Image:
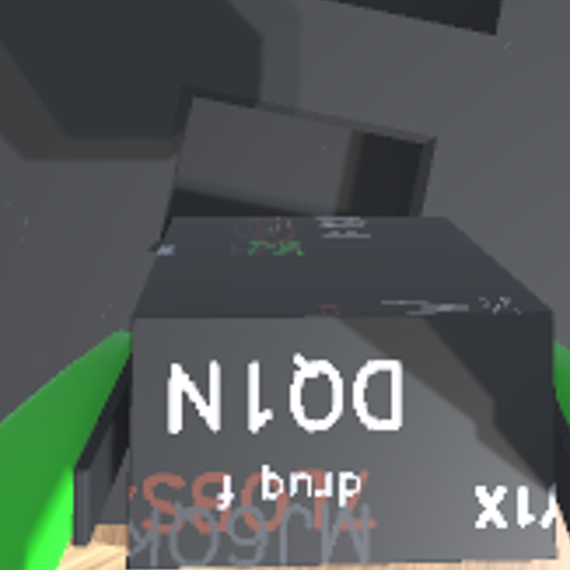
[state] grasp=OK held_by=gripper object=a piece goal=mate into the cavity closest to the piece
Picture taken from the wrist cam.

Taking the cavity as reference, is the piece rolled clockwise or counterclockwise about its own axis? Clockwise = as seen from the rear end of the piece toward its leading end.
counterclockwise
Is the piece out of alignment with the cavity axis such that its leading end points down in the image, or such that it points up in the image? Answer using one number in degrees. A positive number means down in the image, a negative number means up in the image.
2.5
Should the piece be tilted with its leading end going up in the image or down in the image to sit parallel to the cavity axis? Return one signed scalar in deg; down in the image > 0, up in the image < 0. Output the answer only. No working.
-2.5
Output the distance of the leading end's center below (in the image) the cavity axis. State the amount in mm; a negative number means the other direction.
8.2
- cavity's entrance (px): (293, 193)
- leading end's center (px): (309, 295)
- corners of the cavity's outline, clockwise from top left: (190, 97), (425, 145), (395, 288), (159, 241)
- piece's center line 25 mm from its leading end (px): (320, 339)
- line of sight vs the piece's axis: 12.9 degrees
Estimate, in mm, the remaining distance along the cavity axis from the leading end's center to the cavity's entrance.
Can't tell exactly from nearly end-on: about 22 to 45 mm. A side view would help.
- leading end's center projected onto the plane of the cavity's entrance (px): (299, 236)
